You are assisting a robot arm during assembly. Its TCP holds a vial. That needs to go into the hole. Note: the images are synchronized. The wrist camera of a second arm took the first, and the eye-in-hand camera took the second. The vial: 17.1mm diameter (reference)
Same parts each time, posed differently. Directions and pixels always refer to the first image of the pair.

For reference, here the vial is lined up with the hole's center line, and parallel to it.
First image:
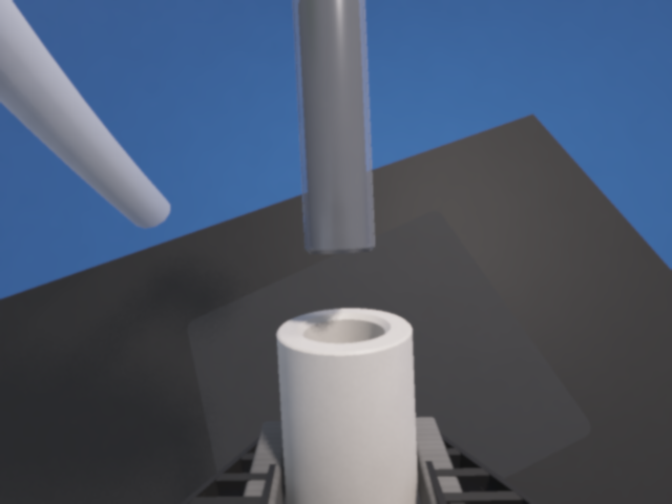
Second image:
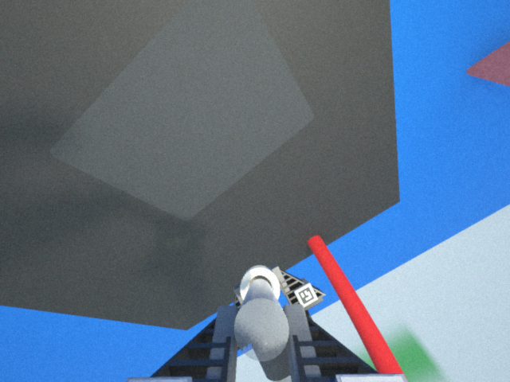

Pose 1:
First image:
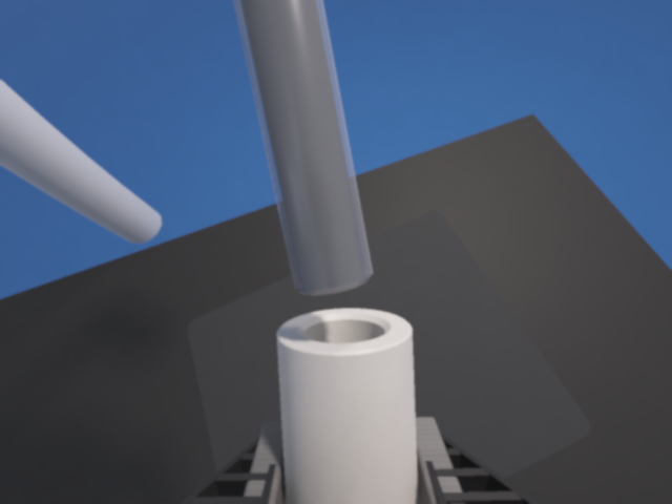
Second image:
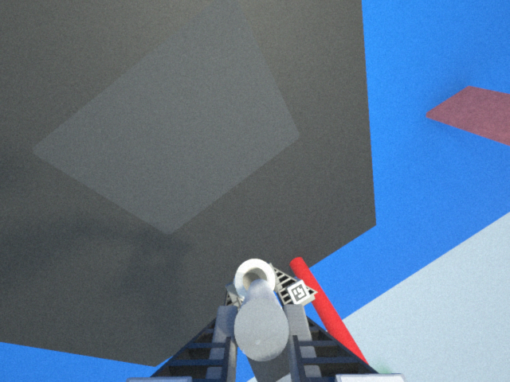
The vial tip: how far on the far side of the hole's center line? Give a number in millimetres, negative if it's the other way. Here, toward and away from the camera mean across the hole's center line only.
-9
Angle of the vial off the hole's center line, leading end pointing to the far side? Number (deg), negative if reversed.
3.9
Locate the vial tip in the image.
(334, 283)
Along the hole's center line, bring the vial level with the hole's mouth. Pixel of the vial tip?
(337, 339)

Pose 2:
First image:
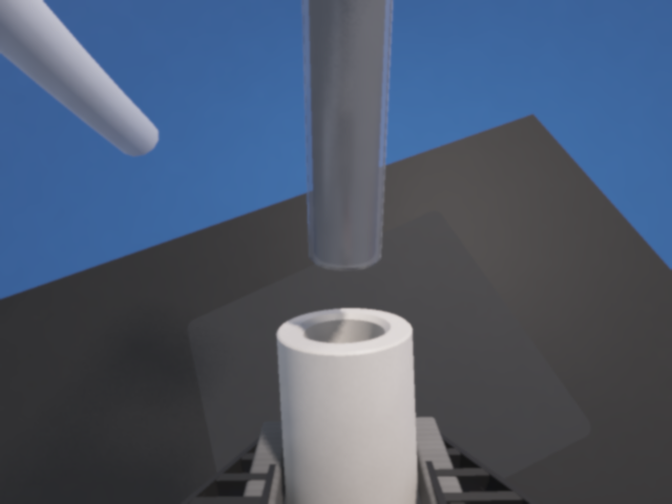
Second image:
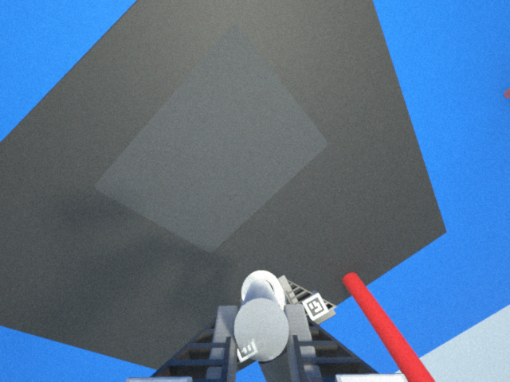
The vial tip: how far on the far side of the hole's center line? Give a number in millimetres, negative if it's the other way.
-2
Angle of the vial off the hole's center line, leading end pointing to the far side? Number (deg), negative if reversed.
14.2
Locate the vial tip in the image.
(344, 258)
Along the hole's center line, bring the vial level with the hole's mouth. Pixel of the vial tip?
(347, 328)

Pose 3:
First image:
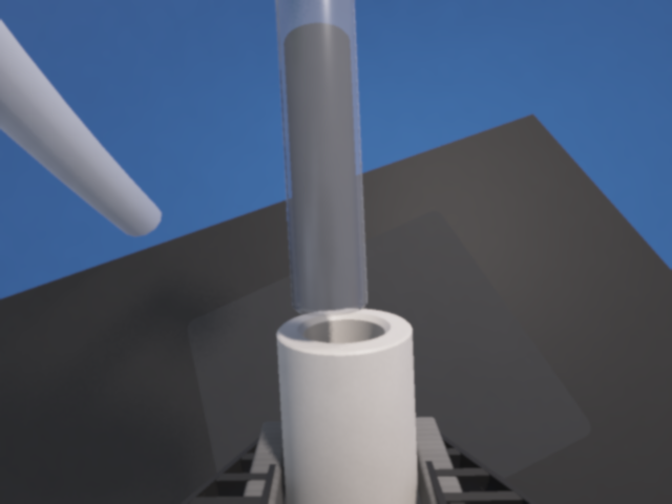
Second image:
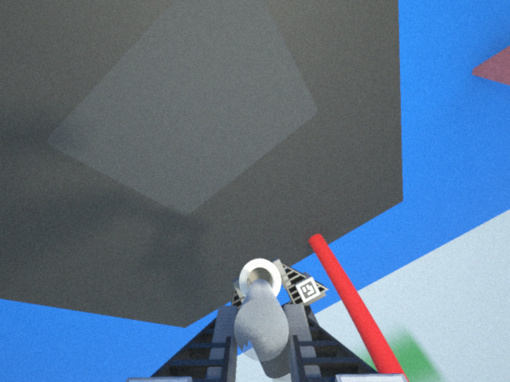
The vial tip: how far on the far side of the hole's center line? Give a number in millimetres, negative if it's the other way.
-6
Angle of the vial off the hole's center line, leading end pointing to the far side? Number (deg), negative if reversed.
-0.1
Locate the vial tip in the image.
(330, 306)
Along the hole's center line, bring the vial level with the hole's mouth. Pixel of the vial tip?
(331, 334)

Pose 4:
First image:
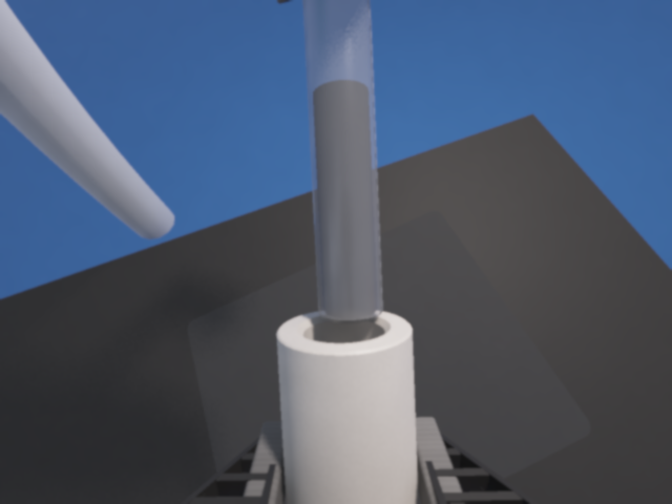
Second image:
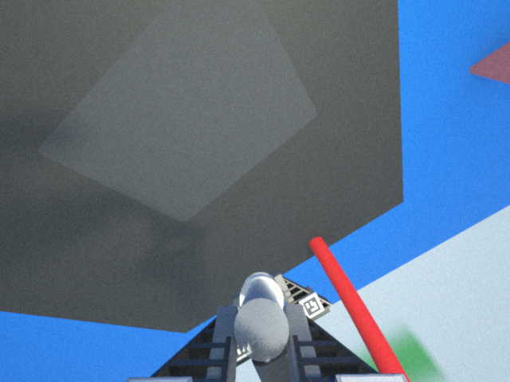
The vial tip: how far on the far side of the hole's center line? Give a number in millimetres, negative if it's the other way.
6
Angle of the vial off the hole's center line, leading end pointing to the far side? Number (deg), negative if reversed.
0.0
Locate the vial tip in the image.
(350, 314)
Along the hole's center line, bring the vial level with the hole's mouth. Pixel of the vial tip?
(350, 318)

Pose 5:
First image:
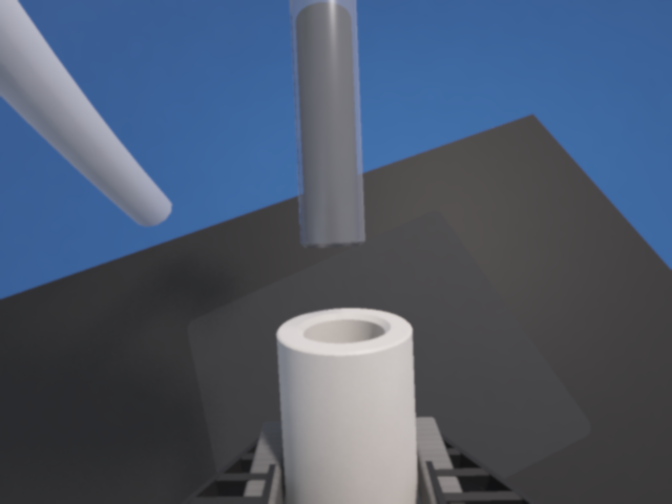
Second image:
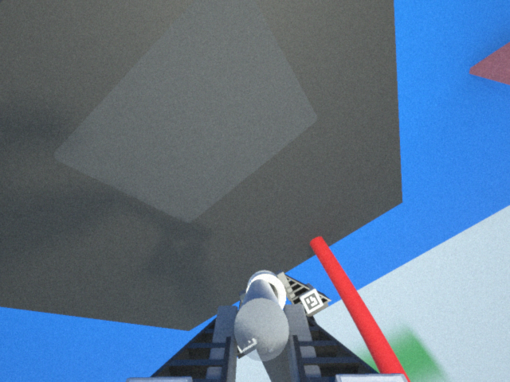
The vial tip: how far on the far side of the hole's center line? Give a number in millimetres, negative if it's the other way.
7
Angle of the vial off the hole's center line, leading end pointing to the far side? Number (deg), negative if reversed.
0.0
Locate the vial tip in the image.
(333, 245)
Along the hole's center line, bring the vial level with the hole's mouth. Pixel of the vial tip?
(336, 318)
